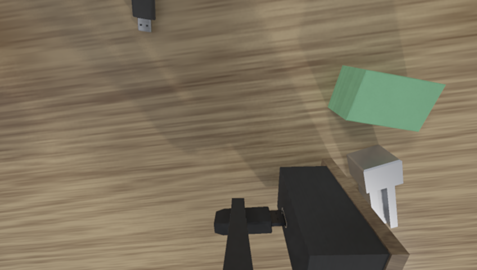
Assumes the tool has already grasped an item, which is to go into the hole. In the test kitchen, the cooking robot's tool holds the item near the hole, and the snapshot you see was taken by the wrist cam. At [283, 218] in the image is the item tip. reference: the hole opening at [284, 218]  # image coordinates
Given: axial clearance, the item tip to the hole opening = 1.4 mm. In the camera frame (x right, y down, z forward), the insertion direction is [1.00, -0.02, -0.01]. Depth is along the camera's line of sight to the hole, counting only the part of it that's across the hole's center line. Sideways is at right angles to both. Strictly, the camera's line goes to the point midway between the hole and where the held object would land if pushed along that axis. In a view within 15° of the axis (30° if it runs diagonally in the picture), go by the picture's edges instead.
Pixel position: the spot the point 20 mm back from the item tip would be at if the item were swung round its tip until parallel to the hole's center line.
[254, 219]

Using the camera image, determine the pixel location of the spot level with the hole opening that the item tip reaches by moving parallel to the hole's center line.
[285, 218]

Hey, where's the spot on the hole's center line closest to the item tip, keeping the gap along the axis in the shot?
[282, 218]

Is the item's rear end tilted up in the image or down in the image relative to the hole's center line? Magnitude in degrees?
1° down

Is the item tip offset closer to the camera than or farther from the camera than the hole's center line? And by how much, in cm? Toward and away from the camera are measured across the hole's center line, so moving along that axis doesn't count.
Hard to tell from this view: probably between 1.60 cm closer and 0.10 cm farther. I'd look again from closer, or from another side.

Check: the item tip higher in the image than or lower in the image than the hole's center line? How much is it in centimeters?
0.02 cm lower
